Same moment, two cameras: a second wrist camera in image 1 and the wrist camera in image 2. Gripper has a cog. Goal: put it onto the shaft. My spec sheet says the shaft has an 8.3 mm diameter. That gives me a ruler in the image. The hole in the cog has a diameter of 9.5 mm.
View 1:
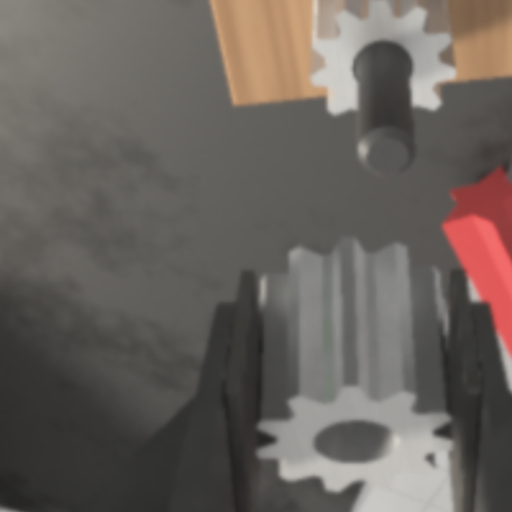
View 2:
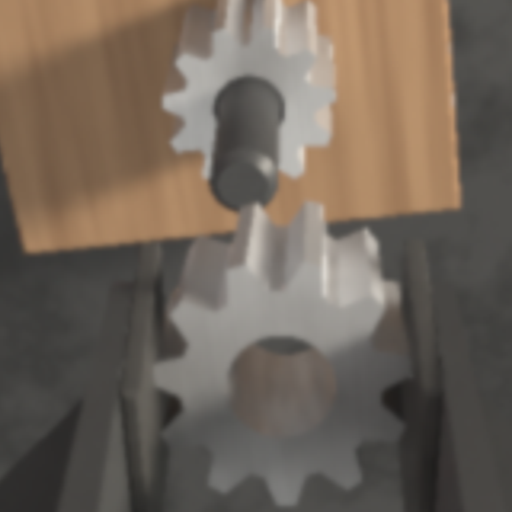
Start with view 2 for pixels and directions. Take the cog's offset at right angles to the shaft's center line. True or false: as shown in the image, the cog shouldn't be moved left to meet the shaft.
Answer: False
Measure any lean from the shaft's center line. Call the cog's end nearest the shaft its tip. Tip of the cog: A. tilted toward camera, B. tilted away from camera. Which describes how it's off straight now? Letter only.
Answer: B
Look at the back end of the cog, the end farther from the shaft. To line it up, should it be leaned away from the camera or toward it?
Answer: Away
